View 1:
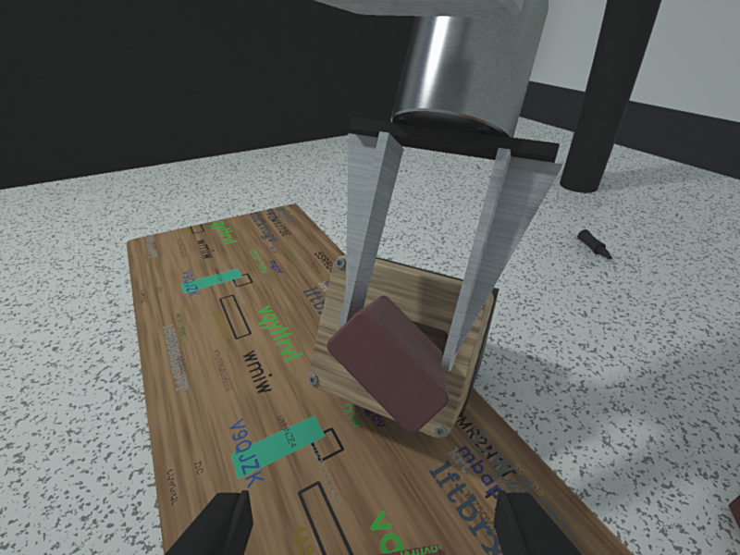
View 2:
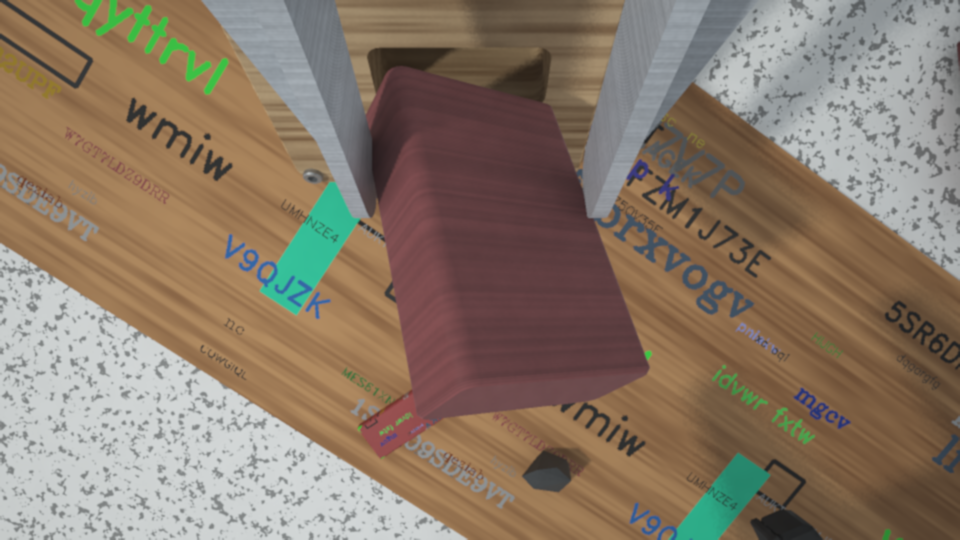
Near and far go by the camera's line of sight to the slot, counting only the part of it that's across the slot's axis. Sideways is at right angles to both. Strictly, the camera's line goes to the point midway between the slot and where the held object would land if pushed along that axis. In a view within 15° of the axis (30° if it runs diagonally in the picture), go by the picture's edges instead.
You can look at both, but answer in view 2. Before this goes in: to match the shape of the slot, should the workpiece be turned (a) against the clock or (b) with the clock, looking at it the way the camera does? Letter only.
a
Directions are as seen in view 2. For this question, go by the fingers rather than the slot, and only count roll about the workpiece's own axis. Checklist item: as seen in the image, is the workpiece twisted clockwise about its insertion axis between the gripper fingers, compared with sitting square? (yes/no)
Yes
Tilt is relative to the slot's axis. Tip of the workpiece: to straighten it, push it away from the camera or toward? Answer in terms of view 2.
Toward
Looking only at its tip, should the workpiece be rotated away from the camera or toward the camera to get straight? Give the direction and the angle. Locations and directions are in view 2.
Toward the camera, 2°
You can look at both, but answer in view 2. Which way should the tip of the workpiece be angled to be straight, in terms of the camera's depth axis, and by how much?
Toward the camera, 2°
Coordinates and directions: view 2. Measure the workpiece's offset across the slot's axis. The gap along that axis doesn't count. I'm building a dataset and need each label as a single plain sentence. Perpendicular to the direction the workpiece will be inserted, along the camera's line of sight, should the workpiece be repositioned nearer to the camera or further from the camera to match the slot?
It should be repositioned further from the camera.
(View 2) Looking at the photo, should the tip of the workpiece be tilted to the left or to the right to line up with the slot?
To the right.
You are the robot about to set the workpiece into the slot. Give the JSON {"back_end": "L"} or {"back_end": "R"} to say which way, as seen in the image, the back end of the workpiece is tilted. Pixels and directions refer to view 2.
{"back_end": "R"}
